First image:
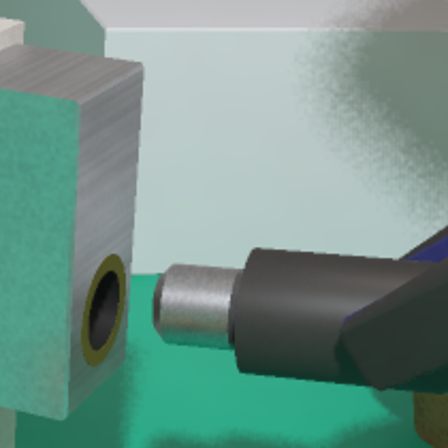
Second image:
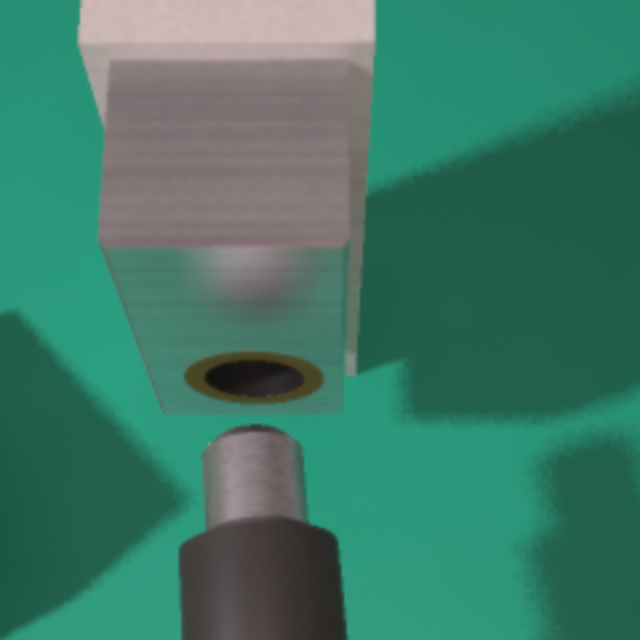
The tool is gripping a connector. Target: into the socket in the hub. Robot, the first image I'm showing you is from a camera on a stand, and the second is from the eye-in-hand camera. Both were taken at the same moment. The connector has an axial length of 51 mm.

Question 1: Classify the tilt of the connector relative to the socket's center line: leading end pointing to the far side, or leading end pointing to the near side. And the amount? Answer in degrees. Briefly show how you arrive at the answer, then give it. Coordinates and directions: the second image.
Leading end at (251, 439)
20 mm back along its center line: (262, 598)
If it were straight, that would be at (248, 602)
The difference has a component of 2.9 px to the near side
At about 1.75 px/mm, that's 2.9 / 1.75 = 1.7 mm
Its rear end leans asin(1.7 / 20) = 5° that way, so its leading end points to the far side
Answer: Far side, 5°
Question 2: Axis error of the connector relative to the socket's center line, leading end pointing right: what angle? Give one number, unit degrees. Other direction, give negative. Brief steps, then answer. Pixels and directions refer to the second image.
Leading end at (251, 439)
20 mm back along its center line: (262, 598)
If it were straight, that would be at (248, 602)
The difference has a component of 13.5 px right
At about 8.69 px/mm, that's 13.5 / 8.69 = 1.6 mm
Its rear end leans asin(1.6 / 20) = 5° that way, so its leading end points left
Answer: -5
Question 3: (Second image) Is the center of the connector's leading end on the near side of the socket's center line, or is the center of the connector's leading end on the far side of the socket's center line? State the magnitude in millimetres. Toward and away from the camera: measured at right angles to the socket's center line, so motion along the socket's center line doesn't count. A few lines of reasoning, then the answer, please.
The second image: leading end at (251, 439), socket at (254, 378)
The first image: leading end at (160, 302), socket at (104, 310)
Let g be the gap along the axis, d the offset away from the second image's camera, and s the offset to the right in the second image
s ≈ -0.2 mm
In the second image it looks 7.3 mm out along the axis: 0.93 g + 0.38 d = 7.3
In the first image it looks -2.9 mm across the axis (down is positive): 0.94 d - 0.34 s = -2.9
Solving: g = 9.1 mm, d = -3.2 mm
Answer: Near side, 3.2 mm
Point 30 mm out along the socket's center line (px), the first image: (288, 349)
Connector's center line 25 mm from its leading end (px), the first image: (322, 318)
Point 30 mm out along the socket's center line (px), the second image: (250, 614)
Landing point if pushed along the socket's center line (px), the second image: (252, 369)
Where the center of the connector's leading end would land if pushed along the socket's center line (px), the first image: (105, 291)
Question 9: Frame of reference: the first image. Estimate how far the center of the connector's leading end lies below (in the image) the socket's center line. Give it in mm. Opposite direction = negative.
-2.9
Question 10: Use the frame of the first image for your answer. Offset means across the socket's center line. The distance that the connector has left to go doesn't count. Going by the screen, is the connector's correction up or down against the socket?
The correction is down on the screen.
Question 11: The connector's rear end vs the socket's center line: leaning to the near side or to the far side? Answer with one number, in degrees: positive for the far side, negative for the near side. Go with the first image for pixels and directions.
3
